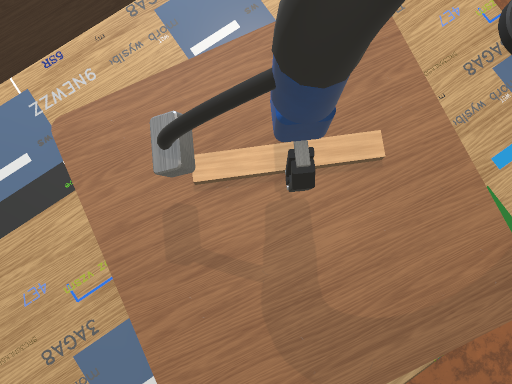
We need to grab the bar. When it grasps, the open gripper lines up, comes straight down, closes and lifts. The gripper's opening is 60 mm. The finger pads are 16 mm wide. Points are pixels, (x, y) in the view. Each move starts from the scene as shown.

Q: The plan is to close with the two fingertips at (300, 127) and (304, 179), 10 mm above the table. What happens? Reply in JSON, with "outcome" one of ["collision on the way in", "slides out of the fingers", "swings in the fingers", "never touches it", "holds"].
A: {"outcome": "holds"}

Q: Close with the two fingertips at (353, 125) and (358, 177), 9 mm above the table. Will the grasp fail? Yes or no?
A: No

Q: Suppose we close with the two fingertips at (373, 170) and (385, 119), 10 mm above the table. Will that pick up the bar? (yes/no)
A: yes
